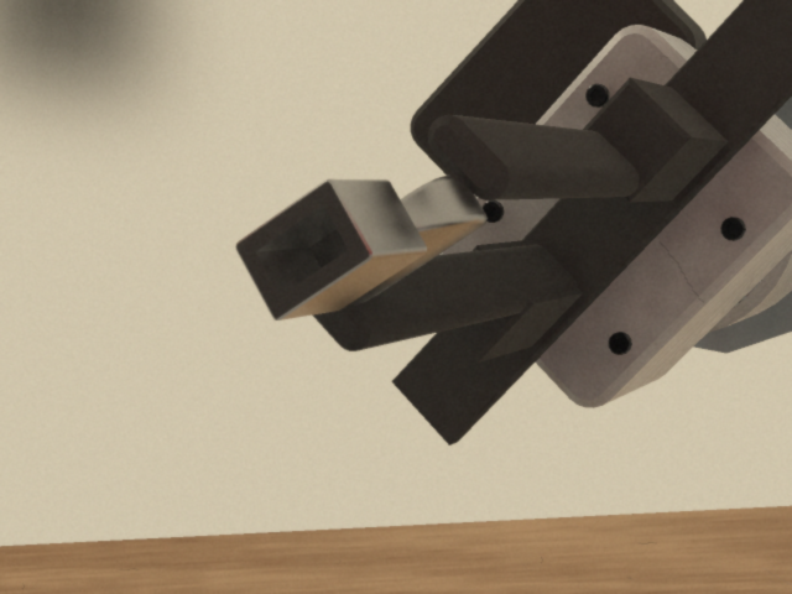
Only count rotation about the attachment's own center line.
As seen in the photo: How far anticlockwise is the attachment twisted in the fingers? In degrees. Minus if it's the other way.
-14
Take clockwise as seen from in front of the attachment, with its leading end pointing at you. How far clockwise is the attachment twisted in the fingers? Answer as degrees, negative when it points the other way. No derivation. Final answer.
+14
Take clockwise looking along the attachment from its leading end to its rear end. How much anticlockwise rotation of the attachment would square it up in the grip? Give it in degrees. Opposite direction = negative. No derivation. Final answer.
+14
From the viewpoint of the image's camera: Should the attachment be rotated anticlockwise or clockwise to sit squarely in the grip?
anticlockwise
